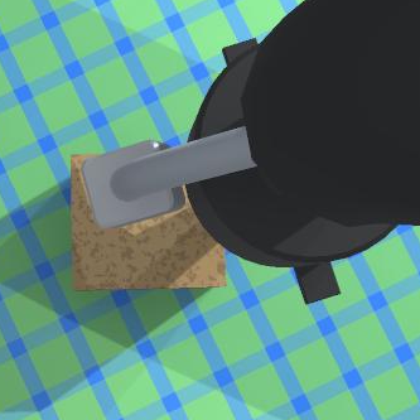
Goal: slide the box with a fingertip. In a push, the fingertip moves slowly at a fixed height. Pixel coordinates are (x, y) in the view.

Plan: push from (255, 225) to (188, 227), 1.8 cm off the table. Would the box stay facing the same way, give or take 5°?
Yes

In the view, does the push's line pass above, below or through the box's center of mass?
Through it

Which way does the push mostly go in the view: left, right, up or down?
left
